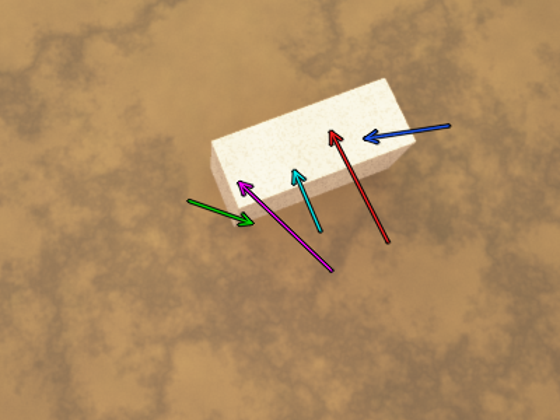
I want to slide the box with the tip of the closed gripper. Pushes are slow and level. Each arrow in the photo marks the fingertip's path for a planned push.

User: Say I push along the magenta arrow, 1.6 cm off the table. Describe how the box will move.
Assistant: It slides, and turns clockwise by about 35° (seen from above).
